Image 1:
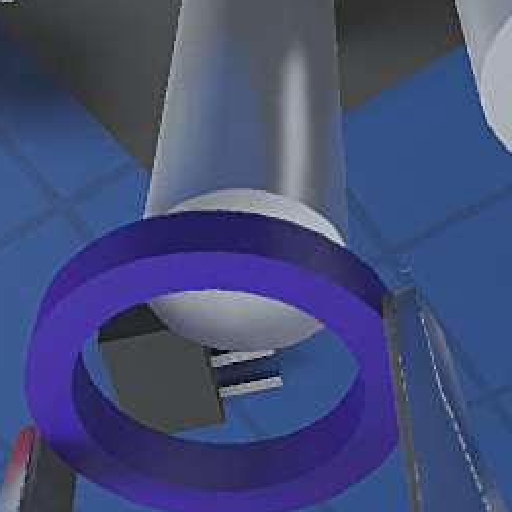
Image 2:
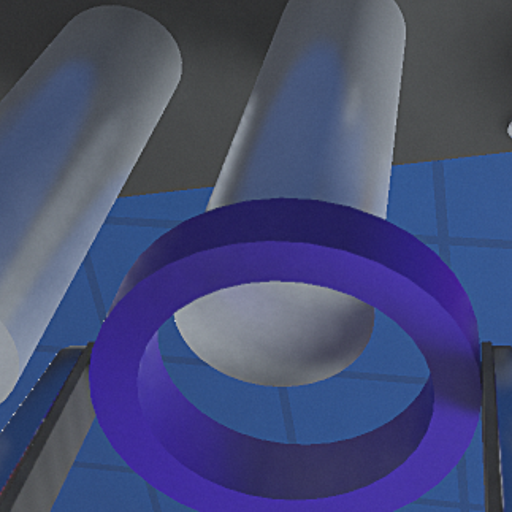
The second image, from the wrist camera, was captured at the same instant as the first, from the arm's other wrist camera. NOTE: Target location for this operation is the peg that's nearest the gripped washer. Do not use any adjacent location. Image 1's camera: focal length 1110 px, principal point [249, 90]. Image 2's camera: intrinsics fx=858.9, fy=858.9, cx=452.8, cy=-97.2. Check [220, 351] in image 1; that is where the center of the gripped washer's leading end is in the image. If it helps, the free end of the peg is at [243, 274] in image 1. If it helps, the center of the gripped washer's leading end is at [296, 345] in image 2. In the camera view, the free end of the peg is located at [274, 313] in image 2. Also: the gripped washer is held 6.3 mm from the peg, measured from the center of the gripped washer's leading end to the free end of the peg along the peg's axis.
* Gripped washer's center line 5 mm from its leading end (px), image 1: [218, 391]
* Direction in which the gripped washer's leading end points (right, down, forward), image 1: [0.03, -0.55, 0.83]
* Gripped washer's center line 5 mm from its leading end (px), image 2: [287, 390]
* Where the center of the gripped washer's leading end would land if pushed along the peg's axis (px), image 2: [307, 294]
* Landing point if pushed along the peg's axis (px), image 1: [224, 305]
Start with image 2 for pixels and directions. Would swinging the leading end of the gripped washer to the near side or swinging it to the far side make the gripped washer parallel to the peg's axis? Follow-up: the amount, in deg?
Near side, 1°
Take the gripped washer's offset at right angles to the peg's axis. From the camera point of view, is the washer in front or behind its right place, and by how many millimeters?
In front, 3 mm
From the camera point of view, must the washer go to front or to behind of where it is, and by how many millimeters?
To behind, 3 mm
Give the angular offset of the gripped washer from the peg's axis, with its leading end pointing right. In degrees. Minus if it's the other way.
0
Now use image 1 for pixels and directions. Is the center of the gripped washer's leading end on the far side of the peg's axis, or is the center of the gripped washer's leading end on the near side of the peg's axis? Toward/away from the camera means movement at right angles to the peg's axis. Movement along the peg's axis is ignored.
Far side
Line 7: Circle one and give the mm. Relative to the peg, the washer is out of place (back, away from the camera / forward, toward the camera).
Back, away from the camera, 4 mm
